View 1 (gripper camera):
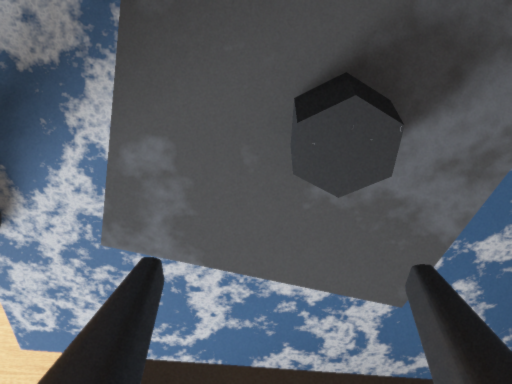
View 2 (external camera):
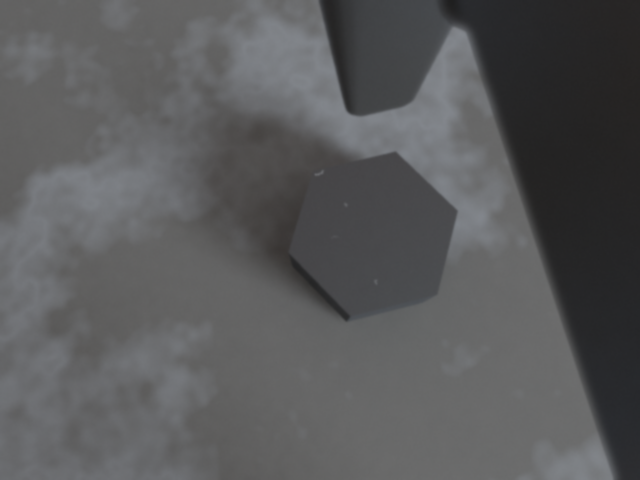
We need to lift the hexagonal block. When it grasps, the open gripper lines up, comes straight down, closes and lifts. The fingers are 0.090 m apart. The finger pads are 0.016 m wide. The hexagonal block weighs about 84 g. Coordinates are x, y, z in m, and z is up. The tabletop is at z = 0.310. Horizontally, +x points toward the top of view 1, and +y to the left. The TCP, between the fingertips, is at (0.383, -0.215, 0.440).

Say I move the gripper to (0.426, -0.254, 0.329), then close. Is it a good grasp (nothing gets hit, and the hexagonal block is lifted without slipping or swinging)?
No
